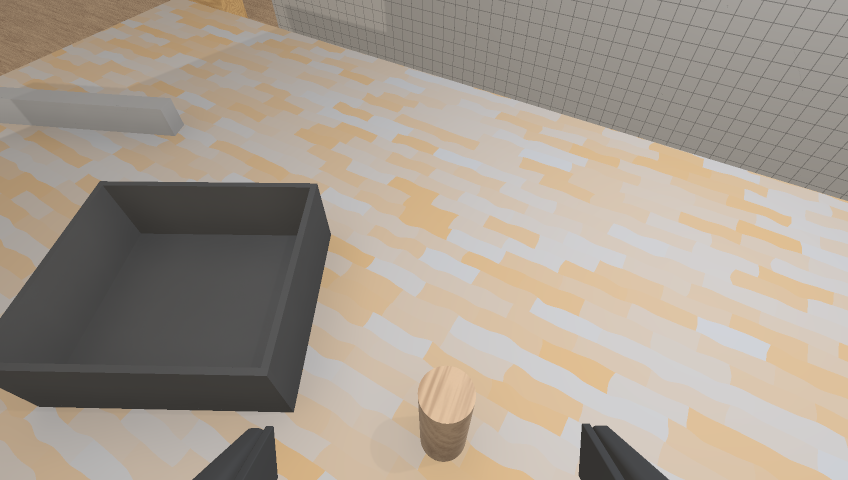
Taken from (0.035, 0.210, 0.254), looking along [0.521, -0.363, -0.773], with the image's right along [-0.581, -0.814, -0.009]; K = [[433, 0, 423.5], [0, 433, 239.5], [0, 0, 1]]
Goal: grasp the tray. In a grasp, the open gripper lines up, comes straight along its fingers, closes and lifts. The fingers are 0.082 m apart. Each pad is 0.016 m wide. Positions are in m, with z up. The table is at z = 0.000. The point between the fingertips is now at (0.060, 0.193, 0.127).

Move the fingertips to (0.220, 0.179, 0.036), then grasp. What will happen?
It's held firmly, and lifts cleanly.

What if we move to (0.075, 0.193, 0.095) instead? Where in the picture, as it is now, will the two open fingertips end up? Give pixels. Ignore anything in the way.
(283, 436) and (520, 434)

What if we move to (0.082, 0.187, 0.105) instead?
(283, 400) and (524, 398)

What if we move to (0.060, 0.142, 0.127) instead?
(428, 348) and (690, 346)

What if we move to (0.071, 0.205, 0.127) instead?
(218, 445) and (518, 443)
